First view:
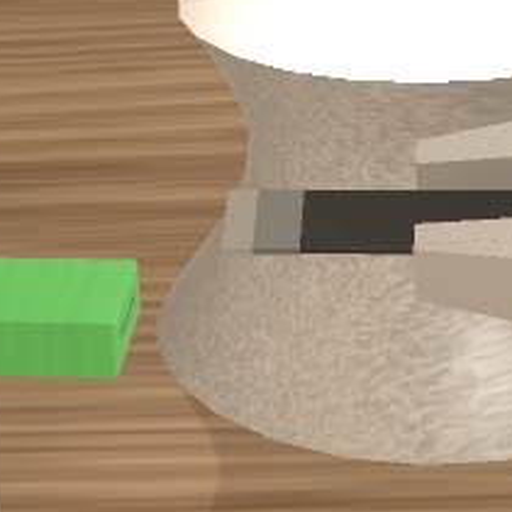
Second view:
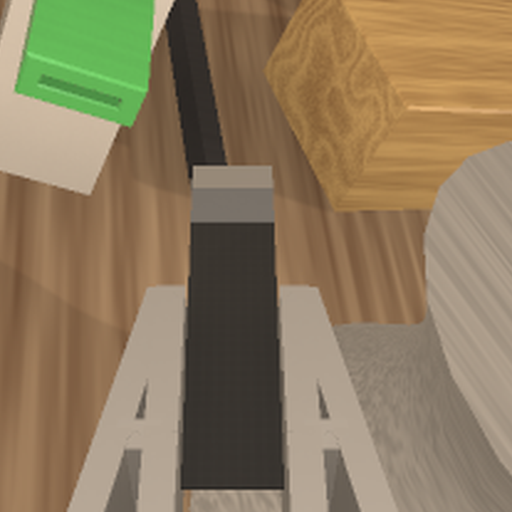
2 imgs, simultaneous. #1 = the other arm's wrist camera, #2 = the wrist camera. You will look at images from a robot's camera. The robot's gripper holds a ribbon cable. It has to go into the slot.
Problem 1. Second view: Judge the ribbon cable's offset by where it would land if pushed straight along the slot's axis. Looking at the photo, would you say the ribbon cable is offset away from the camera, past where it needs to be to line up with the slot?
Yes
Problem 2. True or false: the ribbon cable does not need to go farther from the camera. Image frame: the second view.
True
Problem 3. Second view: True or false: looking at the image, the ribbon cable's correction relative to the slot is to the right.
False
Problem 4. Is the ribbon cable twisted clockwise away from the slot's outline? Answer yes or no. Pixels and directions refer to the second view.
No
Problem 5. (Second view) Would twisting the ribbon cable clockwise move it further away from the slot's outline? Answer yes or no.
No
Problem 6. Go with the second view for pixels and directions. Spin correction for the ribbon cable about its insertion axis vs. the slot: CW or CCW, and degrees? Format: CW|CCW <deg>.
CW 23
